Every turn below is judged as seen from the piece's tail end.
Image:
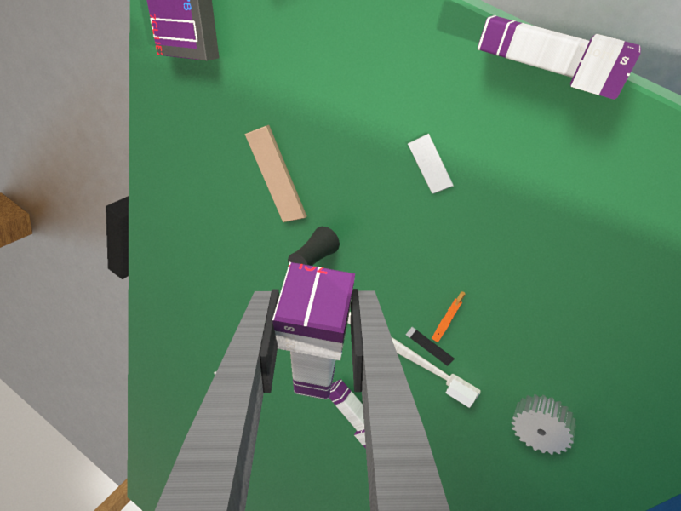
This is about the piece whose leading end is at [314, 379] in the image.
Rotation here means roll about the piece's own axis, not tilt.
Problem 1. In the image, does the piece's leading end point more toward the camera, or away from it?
Away
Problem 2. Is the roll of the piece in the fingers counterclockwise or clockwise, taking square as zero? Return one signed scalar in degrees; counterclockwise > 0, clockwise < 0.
-11
